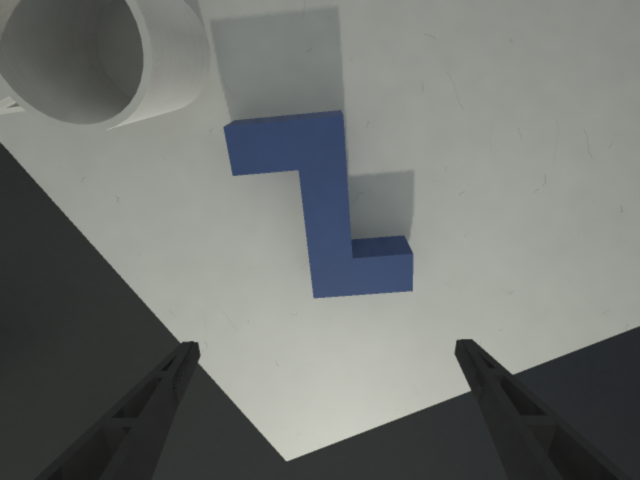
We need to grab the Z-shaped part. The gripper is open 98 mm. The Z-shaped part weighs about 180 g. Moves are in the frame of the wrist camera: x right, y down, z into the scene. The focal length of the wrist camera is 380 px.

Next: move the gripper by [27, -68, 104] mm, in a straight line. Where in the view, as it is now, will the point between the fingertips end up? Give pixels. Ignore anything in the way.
[364, 198]

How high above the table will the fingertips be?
25 mm

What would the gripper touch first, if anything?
Nothing
